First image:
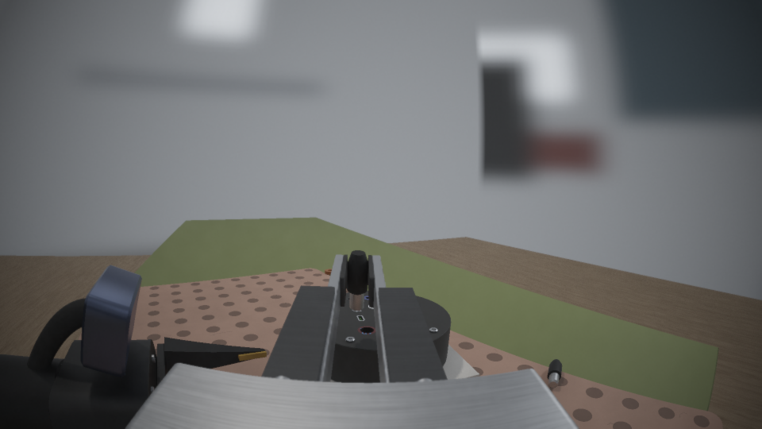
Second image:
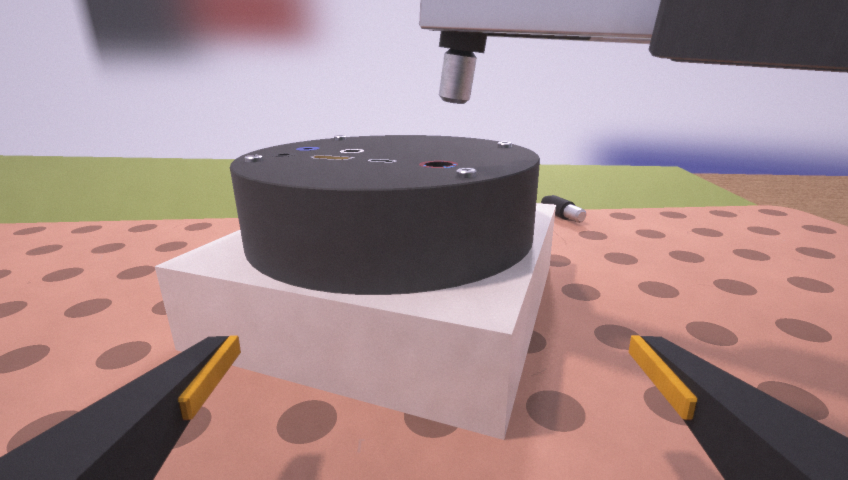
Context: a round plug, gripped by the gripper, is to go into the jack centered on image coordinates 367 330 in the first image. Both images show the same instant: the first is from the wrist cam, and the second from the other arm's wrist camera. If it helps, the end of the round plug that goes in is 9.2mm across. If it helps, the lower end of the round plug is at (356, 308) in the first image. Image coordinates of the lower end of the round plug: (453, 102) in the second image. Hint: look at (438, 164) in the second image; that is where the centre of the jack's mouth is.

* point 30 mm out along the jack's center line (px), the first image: (367, 289)
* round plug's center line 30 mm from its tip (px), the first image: (357, 266)
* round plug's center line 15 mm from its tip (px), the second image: (462, 46)
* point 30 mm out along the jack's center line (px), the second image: (438, 67)
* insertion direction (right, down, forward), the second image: [0.01, 0.94, 0.35]
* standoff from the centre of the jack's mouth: 20.3 mm
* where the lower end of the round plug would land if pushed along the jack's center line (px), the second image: (452, 170)
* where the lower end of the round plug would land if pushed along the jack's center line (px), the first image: (356, 336)
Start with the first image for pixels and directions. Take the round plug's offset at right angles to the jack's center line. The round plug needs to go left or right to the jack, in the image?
Right
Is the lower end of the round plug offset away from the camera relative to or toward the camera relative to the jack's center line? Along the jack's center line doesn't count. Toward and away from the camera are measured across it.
toward
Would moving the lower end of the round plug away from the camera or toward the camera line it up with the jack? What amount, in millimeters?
away, 9.4 mm
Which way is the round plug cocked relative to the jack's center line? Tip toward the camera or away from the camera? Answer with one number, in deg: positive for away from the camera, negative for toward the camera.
9
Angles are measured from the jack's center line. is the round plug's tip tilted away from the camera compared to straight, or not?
yes
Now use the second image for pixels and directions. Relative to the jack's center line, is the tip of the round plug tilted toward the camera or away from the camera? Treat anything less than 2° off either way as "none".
away
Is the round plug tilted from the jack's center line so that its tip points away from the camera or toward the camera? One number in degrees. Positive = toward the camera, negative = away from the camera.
-4
